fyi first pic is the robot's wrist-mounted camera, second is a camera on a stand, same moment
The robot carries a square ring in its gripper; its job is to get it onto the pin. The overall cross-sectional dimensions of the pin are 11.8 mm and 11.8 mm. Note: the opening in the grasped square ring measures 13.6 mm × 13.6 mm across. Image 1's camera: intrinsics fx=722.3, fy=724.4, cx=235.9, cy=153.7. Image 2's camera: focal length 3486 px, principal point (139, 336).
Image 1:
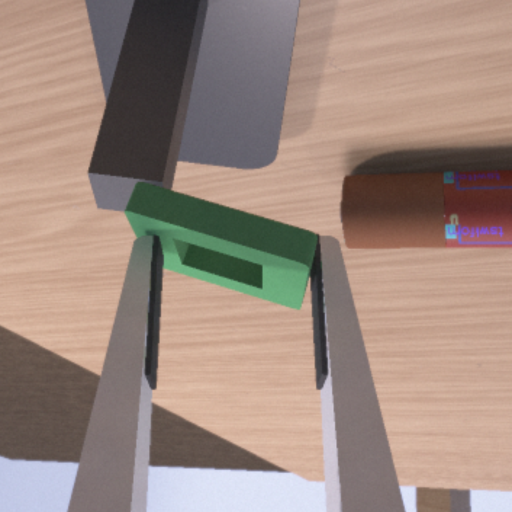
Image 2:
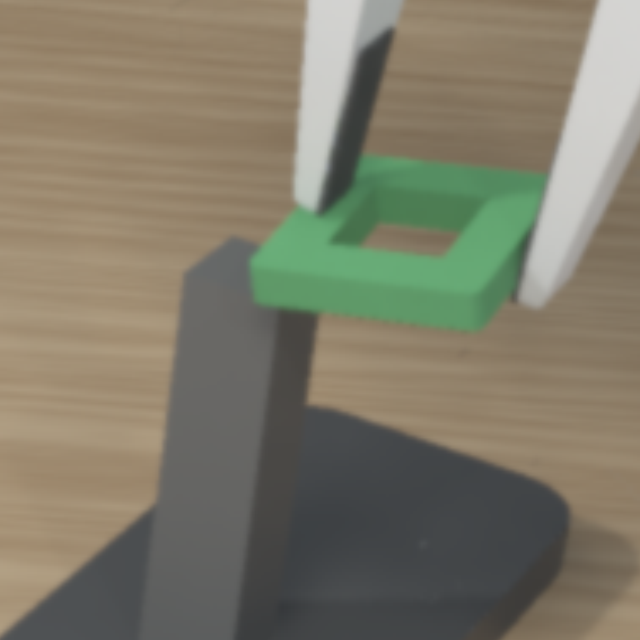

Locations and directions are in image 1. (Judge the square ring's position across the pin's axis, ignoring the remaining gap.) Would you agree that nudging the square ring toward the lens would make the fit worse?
Yes
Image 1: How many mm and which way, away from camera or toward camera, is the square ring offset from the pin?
4.5 mm toward the camera.
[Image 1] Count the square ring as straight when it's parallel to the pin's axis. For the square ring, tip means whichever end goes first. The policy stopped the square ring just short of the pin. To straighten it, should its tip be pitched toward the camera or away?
Its tip should be pitched away from the camera.
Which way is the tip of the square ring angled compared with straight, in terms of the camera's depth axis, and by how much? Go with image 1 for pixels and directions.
Toward the camera, 9°
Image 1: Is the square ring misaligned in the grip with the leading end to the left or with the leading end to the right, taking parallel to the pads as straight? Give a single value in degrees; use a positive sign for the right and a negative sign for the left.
18
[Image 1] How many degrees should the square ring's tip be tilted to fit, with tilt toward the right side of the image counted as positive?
-10°
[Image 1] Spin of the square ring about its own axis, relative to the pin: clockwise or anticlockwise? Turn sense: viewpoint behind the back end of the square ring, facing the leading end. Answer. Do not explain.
anticlockwise
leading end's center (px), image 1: (229, 235)
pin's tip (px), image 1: (128, 195)
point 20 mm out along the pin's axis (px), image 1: (101, 314)
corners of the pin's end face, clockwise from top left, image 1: (87, 172), (162, 182), (166, 217), (97, 208)
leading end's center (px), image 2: (412, 259)
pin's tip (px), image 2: (255, 269)
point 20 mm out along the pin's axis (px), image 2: (277, 104)
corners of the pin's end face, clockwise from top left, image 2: (183, 272), (232, 235), (326, 266), (279, 304)
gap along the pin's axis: 6.0 mm
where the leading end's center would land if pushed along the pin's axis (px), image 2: (404, 308)
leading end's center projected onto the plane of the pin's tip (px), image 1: (234, 201)
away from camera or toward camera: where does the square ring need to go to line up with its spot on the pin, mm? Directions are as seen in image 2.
away from camera, 4.3 mm
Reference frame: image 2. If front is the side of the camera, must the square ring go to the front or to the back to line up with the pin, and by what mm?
To the back, 4.3 mm.
